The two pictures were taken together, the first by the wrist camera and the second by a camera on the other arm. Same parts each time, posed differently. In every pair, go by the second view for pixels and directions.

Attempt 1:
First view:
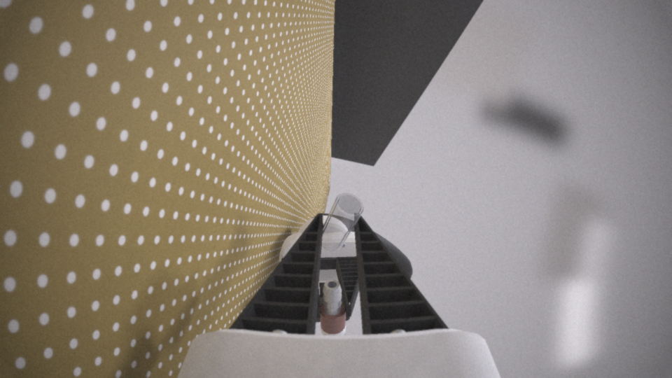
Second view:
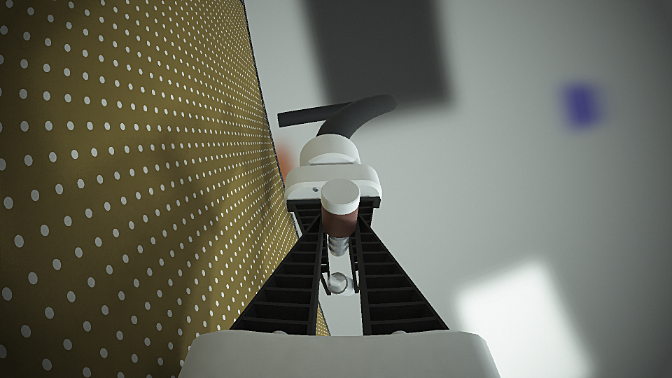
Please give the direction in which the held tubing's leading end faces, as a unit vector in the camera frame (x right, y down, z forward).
[-0.25, -0.41, -0.88]

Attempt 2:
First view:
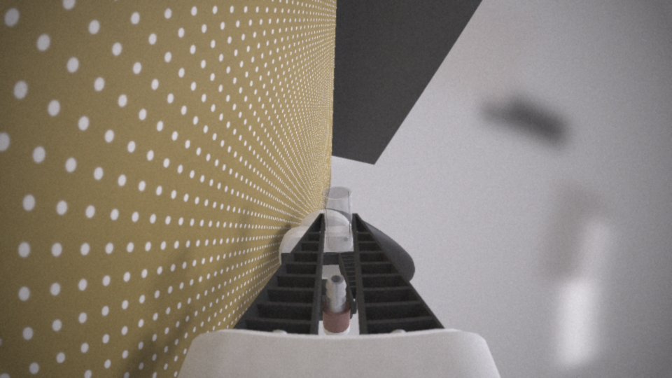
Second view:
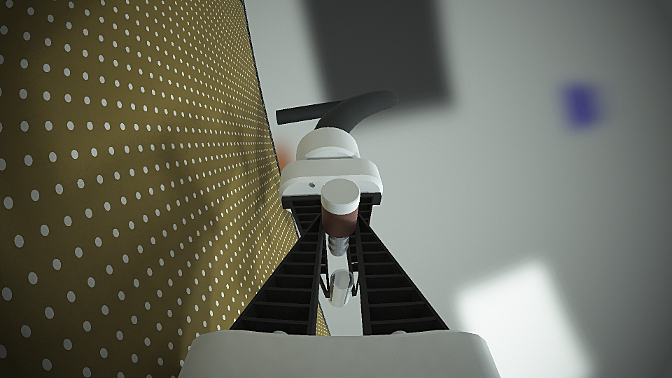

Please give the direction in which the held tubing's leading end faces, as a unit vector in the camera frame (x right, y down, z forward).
[0.08, -0.70, -0.71]
